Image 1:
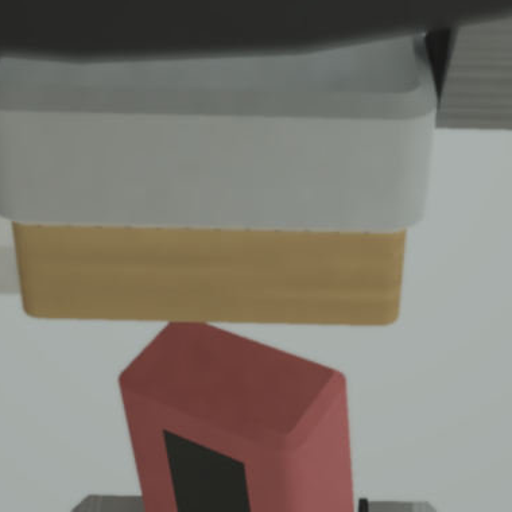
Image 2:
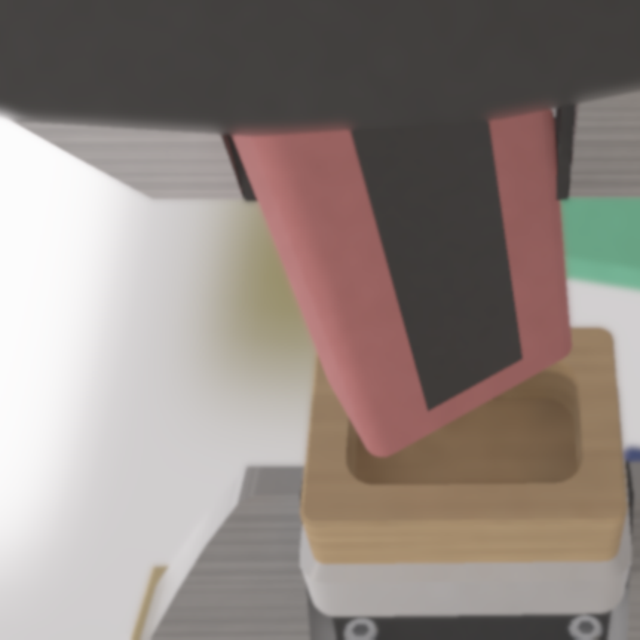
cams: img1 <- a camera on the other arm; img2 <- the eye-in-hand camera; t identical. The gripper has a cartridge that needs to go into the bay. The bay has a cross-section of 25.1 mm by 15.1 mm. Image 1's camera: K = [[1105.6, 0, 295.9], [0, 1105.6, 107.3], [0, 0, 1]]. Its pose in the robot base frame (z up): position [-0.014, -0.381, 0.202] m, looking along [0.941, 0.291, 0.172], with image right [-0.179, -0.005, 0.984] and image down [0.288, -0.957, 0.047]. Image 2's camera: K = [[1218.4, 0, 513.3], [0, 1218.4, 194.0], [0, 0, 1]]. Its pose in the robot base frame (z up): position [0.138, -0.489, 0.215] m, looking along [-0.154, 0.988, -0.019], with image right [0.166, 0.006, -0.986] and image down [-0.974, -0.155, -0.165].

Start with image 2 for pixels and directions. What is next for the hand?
Tilt the cartridge's rear end 5.2° right, pivoting on its leading end. Twist it 29.6° clockwise, as seen from its rear end. Move the cartridge 1.2 mm right and 1.9 mm away from the camera. Then guide it straight in.
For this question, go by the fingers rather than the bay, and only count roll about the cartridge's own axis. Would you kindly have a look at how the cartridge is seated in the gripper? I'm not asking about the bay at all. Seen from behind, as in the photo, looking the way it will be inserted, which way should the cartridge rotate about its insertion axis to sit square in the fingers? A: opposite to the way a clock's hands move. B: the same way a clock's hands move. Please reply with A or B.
B
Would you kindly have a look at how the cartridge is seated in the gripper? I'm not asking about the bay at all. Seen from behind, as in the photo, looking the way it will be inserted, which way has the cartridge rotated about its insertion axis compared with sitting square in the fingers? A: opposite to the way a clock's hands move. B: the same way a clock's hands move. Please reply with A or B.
A
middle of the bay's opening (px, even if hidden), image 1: (219, 244)
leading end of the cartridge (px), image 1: (229, 370)
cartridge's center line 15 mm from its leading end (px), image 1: (243, 471)
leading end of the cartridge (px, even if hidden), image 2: (451, 365)
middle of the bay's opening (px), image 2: (464, 419)
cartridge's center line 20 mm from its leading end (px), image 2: (422, 243)
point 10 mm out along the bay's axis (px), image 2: (463, 372)
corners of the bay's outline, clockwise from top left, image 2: (352, 359), (577, 357), (584, 483), (343, 485)
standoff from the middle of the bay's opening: 14.8 mm
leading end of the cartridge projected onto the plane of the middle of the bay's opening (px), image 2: (454, 435)
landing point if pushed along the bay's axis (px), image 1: (228, 256)
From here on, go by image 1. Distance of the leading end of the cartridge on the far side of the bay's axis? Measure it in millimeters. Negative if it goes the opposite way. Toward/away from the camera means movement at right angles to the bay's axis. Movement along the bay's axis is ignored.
-2.0
